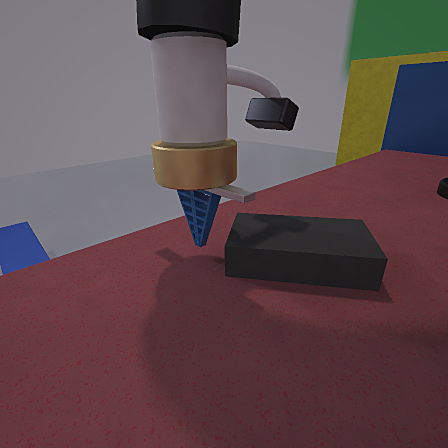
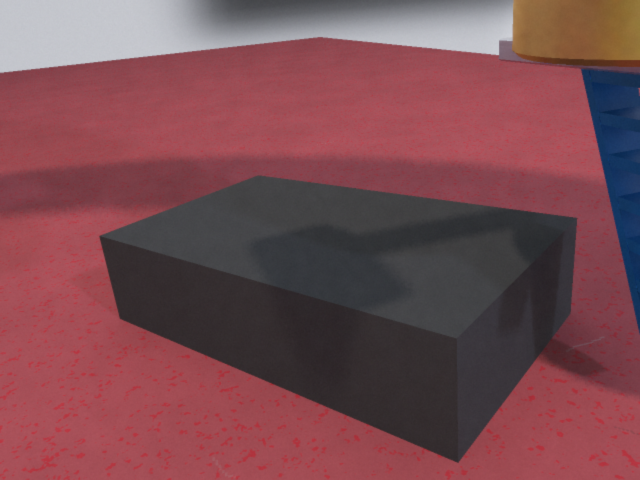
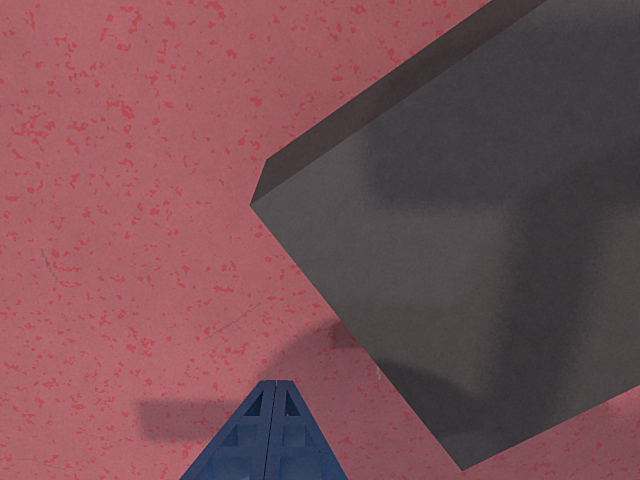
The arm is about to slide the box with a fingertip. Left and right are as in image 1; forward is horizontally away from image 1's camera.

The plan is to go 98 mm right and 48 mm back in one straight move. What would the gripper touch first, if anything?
The box
